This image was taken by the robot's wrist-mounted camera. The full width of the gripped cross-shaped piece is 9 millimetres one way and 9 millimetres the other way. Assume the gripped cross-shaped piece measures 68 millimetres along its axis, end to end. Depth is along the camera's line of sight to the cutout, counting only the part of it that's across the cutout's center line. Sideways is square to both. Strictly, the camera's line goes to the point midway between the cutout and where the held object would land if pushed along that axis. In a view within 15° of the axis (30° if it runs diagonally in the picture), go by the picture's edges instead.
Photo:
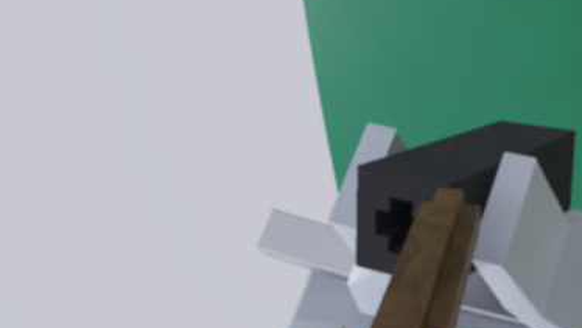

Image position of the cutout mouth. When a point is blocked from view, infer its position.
(400, 227)

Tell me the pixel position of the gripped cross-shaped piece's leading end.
(451, 215)

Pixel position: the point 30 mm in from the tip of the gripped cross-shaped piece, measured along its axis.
(417, 318)

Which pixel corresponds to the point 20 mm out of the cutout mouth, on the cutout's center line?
(329, 259)

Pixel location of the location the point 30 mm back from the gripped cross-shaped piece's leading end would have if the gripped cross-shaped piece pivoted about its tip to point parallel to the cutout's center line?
(340, 267)

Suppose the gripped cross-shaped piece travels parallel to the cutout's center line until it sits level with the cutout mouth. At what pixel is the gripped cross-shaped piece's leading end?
(456, 212)

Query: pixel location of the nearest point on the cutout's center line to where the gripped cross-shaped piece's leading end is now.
(394, 230)

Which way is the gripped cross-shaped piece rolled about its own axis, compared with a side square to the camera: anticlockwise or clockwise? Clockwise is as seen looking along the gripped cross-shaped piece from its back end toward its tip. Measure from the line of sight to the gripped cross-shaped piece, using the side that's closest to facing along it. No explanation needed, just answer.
anticlockwise

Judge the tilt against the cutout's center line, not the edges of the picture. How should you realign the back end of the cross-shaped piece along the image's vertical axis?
Tilt it up

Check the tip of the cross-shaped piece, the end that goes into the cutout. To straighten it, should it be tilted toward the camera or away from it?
Toward the camera

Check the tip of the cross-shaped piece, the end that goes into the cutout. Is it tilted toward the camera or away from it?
Away from it

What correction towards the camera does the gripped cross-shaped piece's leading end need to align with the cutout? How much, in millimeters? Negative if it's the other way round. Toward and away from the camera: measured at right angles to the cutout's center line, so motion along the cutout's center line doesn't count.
-11
